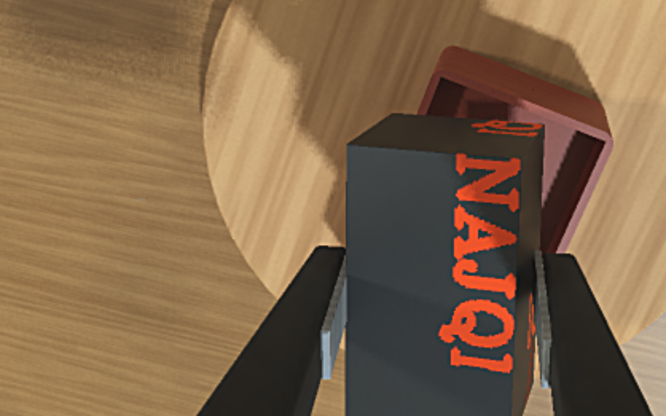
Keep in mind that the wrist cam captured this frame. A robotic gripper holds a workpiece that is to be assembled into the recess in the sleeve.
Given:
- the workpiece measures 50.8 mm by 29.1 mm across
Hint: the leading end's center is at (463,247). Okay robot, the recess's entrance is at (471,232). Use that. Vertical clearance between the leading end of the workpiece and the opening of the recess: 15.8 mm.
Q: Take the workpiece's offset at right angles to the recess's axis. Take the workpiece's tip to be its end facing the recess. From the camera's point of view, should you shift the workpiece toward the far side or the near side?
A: The far side
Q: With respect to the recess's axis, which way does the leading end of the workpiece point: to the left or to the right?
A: Right
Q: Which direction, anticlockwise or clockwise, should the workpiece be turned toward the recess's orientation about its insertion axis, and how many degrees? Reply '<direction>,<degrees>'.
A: clockwise,20
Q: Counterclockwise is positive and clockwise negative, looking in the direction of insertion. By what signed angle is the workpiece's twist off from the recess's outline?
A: +20°
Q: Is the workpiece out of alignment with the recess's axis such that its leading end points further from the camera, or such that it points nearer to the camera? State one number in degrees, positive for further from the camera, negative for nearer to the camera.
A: 3
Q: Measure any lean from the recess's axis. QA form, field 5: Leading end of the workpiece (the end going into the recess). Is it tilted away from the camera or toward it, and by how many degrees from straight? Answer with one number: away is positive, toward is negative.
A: 3°
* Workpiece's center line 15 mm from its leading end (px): (445,275)
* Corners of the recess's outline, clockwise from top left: (440,76), (606,141), (499,376), (346,315)
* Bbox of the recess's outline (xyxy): [346, 76, 606, 376]
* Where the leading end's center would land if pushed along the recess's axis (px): (468,217)
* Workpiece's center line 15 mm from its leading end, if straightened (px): (457,281)
